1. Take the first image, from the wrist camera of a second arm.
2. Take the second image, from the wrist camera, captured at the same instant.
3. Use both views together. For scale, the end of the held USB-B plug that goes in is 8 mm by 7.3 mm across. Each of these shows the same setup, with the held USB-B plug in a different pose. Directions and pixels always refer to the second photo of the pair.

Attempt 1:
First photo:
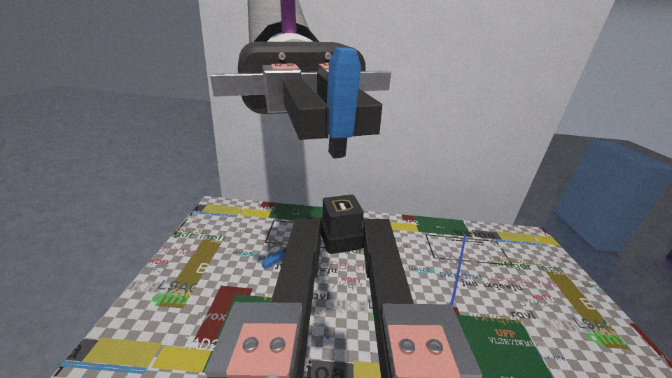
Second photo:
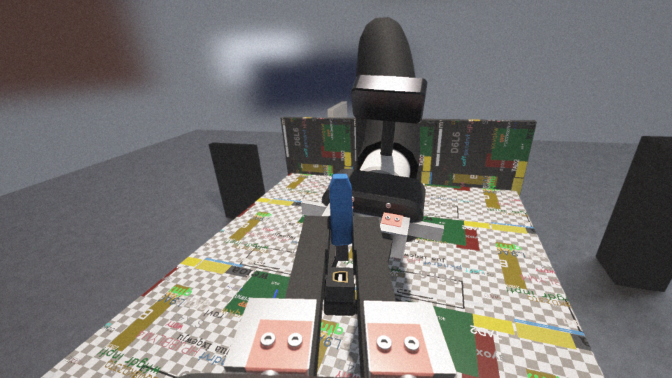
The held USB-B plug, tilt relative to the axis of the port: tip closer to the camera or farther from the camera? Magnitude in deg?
4 degrees closer

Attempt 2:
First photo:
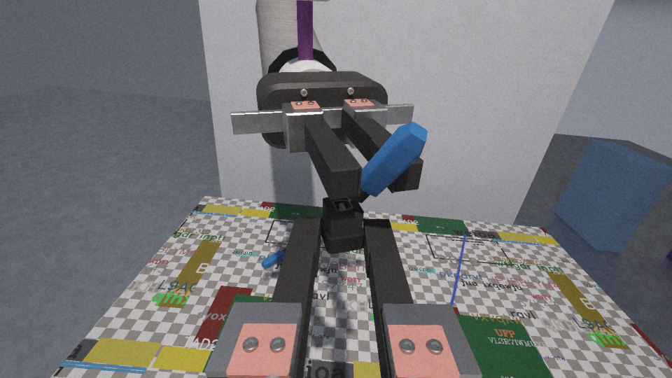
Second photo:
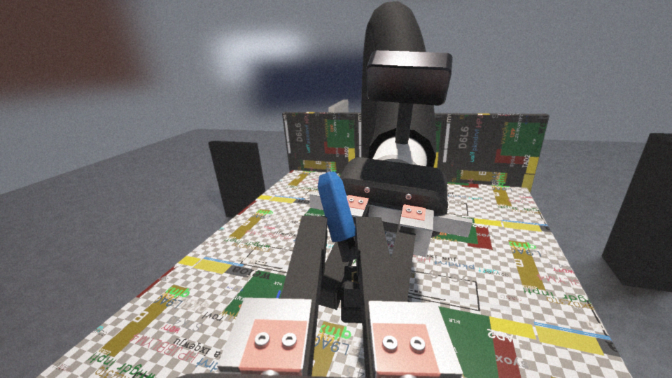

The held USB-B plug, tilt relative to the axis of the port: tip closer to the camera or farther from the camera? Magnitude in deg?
30 degrees closer

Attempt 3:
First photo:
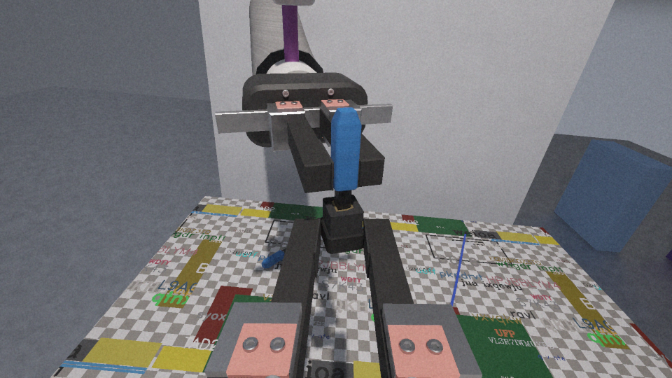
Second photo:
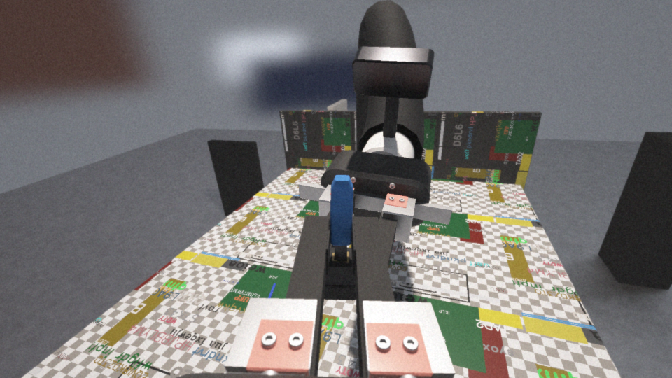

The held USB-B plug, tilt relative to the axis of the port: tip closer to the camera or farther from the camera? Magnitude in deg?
0 degrees

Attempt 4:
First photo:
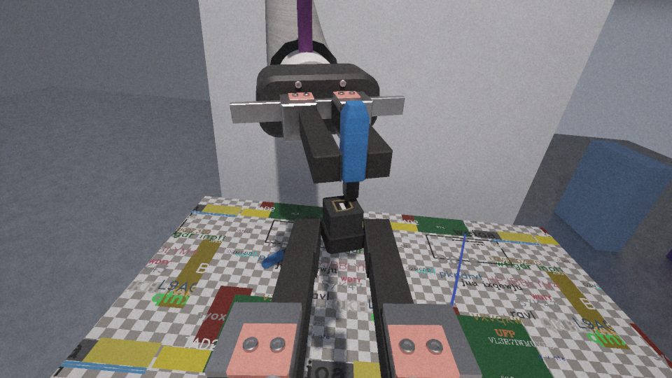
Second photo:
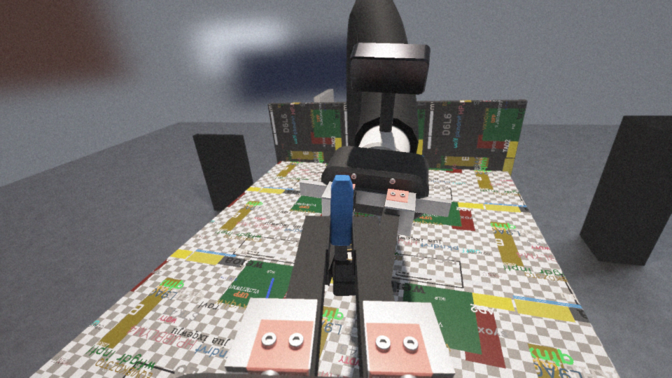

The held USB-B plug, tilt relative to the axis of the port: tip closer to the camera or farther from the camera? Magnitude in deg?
2 degrees closer

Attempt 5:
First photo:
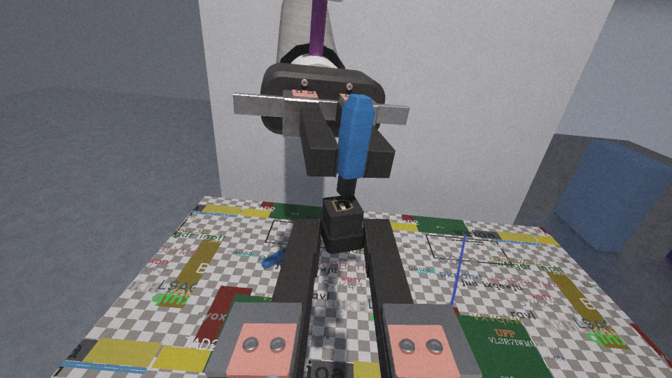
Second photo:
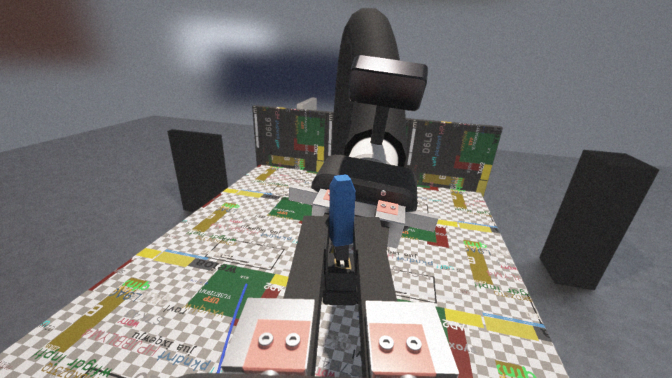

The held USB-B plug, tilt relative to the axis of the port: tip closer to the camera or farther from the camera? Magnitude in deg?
1 degree farther

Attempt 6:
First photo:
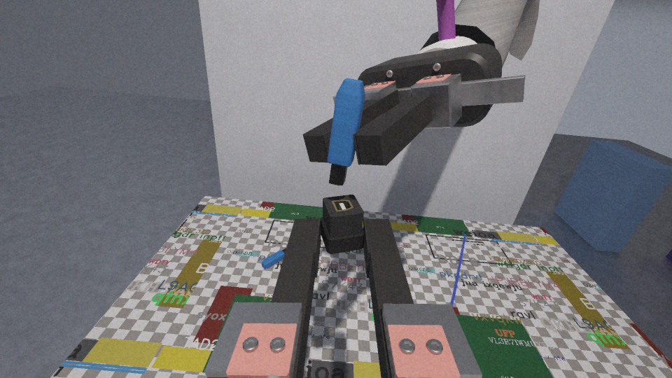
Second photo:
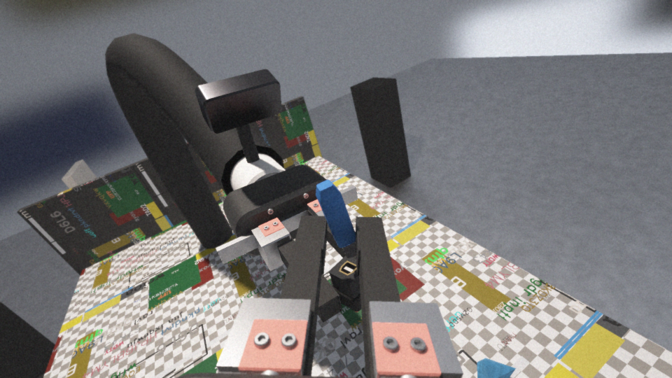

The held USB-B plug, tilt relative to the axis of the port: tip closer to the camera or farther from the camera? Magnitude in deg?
4 degrees farther
